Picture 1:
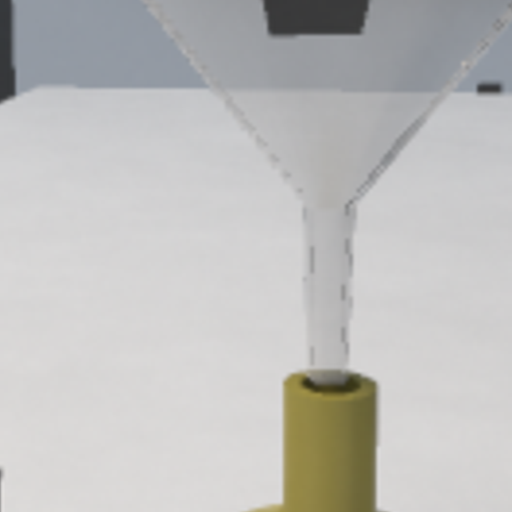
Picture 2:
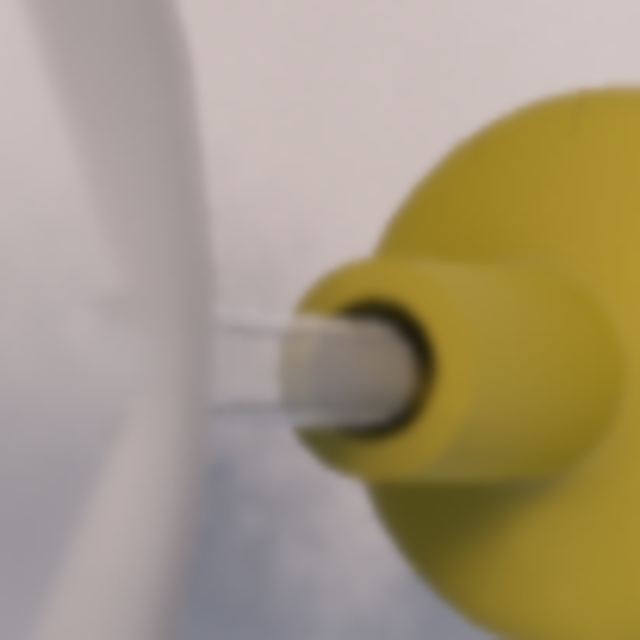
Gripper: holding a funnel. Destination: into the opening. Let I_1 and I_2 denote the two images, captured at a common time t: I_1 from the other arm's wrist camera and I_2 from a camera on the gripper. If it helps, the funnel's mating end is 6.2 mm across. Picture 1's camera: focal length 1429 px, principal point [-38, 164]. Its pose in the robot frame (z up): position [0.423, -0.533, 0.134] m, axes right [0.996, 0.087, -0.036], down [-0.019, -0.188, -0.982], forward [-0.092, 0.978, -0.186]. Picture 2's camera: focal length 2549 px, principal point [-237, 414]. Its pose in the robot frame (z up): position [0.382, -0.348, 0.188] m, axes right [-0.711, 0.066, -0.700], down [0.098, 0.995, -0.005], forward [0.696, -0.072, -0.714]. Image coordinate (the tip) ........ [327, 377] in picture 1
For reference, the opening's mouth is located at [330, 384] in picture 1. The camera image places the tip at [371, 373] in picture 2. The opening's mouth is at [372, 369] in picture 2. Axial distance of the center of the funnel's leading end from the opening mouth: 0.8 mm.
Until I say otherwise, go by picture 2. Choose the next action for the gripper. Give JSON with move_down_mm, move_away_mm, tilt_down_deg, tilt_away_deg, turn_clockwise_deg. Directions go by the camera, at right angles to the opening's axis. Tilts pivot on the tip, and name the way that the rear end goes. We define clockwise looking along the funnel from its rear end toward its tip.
{"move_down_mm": -0.2, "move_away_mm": 0.4, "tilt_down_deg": 0, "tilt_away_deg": 0, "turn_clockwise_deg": 0}
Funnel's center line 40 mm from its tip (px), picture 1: [330, 65]
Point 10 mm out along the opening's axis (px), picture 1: [331, 308]
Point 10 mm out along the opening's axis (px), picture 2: [265, 365]
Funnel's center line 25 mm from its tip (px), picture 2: [76, 365]
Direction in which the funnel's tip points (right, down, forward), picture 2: [0.70, 0.00, 0.71]
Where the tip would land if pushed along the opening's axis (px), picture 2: [380, 373]
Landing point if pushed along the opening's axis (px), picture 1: [326, 383]
